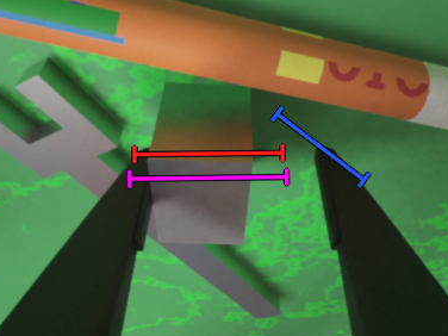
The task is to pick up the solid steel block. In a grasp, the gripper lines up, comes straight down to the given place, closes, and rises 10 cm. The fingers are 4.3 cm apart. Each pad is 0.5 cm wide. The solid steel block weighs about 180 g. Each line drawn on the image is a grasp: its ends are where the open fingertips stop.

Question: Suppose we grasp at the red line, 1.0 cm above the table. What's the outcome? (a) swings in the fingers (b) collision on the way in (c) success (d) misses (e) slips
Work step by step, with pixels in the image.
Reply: Open fingertips: (134, 154) and (282, 152)
Way in: clear.
The fingers overlap it by 1.8 cm from their tips.
Width at the pads: 2.3 cm
Once gripped, the pads press on it head-on.
Weight: about 180 g
Center of mass: (204, 163), 0.1 cm horizontally from the middle of where it's gripped
The pads can hold that.
Answer: c
